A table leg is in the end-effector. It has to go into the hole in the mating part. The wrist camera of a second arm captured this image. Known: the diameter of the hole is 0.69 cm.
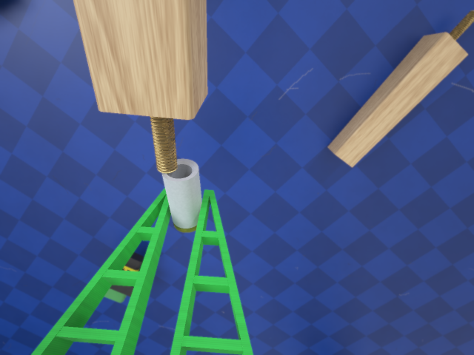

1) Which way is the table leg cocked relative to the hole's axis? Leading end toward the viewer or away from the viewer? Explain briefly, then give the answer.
If it were straight, the table leg would be seen about 53° from end-on
It's seen about 57° from end-on
Its back end leans 57 - 53 = 4° away from the viewer, so its leading end points toward the viewer
Answer: toward

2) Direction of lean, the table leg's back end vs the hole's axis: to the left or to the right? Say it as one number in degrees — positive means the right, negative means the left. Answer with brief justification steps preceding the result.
Leading end at (167, 168)
30 mm back along its center line: (155, 57)
If it were straight, that would be at (145, 59)
The difference has a component of 10.6 px to the right
At about 4.73 px/mm, that's 10.6 / 4.73 = 2.2 mm
Its back end leans asin(2.2 / 30) = 4° that way, so its leading end points to the left
Answer: 4

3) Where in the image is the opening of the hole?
(180, 169)

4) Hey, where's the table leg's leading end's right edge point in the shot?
(177, 167)

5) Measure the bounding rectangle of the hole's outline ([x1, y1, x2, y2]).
[168, 162, 192, 177]

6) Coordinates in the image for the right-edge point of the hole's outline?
(191, 167)

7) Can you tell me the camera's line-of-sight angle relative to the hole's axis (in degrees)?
52°

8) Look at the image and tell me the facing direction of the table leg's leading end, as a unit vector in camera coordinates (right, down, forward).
[-0.08, 0.82, 0.57]

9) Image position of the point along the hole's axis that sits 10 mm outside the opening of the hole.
(175, 140)

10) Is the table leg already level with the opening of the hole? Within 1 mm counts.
yes

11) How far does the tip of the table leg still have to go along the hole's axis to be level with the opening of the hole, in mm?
0.4 mm

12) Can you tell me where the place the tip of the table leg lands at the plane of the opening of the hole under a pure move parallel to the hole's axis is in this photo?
(167, 169)
